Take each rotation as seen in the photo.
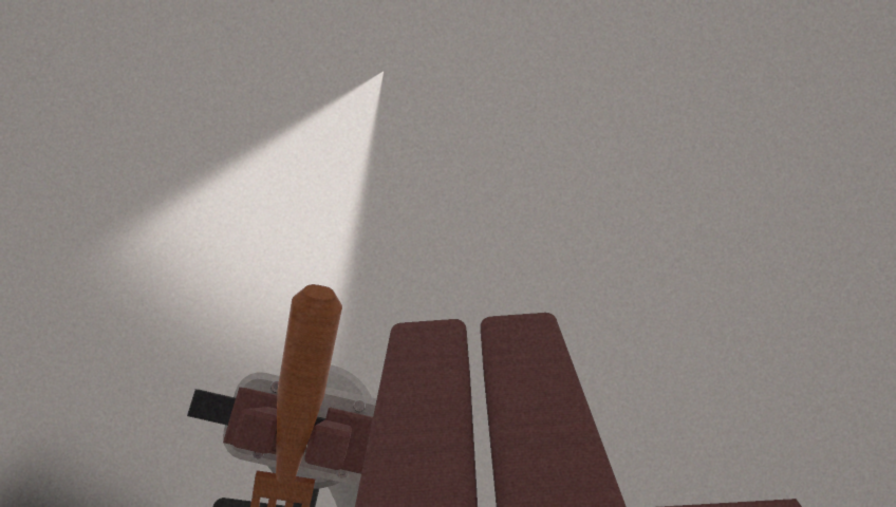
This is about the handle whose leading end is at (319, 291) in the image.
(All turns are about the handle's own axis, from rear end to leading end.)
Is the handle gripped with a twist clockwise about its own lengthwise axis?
no
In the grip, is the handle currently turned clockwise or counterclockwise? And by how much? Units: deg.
counterclockwise, 5 deg
